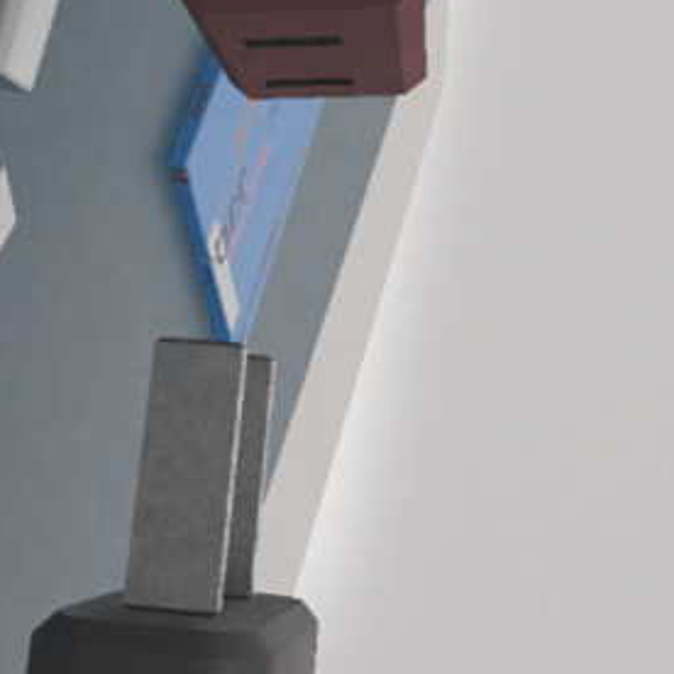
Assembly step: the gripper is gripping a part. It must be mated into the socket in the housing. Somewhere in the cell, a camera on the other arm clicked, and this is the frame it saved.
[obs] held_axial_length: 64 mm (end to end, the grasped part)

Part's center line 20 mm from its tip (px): (186, 647)

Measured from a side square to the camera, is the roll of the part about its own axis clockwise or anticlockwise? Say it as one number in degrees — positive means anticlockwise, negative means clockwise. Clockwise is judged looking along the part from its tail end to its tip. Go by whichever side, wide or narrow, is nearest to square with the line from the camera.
12

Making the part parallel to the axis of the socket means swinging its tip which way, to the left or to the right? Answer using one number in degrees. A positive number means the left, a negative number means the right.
6

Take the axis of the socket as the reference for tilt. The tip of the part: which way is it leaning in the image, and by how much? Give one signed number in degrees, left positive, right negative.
-6°
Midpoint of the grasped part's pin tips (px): (219, 347)
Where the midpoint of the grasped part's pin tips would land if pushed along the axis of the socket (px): (223, 64)

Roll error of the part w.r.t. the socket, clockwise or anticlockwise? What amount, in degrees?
Anticlockwise, 3°
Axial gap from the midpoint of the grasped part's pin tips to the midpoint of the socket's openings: 21.4 mm

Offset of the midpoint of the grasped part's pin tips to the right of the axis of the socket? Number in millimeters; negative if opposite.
-6.2

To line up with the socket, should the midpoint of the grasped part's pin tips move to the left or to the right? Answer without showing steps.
Right
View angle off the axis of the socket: 76°
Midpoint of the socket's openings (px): (301, 63)
